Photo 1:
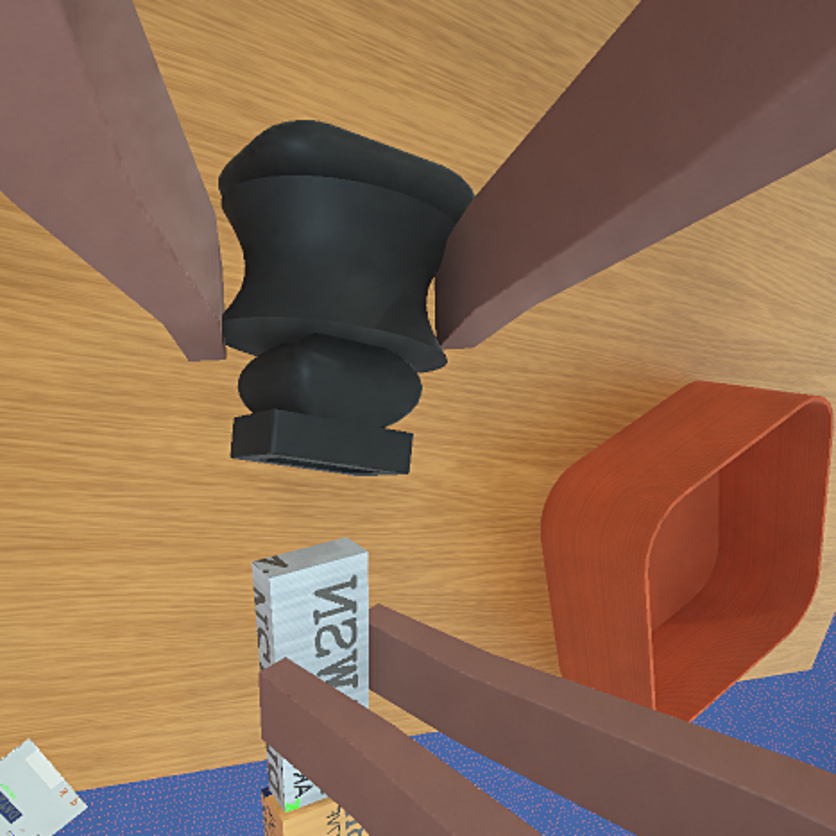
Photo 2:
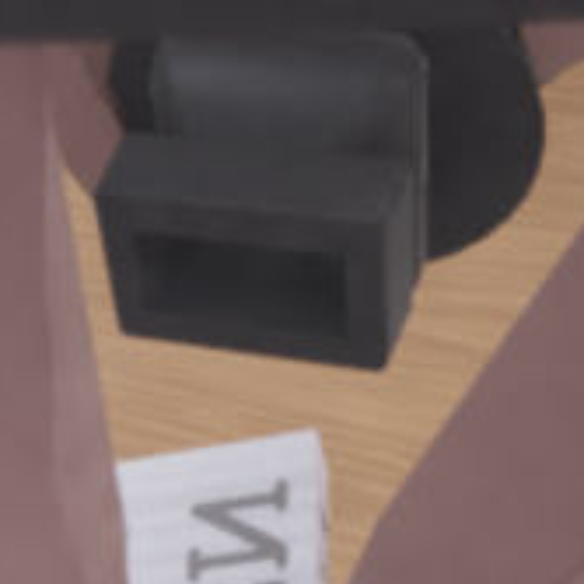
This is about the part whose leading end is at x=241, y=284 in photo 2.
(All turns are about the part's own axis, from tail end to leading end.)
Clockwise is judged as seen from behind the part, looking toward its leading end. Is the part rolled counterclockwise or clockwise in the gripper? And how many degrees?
27.0 deg counterclockwise
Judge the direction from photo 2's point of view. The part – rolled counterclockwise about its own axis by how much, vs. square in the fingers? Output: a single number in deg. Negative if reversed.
-27.0
